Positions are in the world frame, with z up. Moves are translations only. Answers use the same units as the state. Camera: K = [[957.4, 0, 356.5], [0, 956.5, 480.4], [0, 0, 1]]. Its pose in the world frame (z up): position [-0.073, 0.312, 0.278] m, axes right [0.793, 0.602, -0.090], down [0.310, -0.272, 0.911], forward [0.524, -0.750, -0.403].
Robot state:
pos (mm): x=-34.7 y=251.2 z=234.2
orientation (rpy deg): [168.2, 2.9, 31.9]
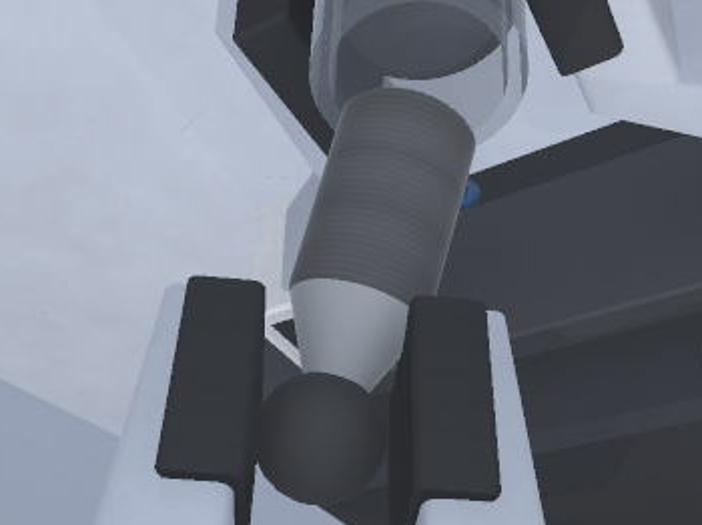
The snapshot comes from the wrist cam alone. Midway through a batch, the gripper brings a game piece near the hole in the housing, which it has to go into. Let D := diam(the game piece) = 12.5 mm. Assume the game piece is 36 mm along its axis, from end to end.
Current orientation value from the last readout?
[168.2, 2.9, 31.9]
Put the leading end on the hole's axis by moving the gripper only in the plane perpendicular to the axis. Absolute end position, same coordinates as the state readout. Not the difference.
x=-35.7 y=253.5 z=234.1
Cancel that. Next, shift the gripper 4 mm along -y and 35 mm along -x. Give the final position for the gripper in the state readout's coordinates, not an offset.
x=-69.7 y=247.2 z=234.2
